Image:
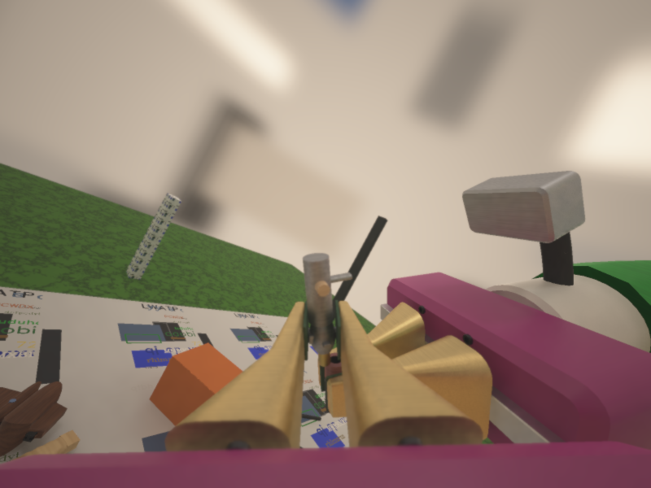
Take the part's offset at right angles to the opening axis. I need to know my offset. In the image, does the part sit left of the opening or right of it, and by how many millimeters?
Left of it, 5.3 mm

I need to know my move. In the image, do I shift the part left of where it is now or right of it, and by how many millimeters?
Right of it, 5.3 mm

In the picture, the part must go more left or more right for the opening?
More right

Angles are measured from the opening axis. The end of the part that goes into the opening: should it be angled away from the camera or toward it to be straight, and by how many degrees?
Toward the camera, 6°

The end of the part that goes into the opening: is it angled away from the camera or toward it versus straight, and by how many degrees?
Away from the camera, 6°

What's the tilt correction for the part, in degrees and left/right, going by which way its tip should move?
3° left

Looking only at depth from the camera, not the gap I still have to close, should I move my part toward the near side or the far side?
Toward the far side.
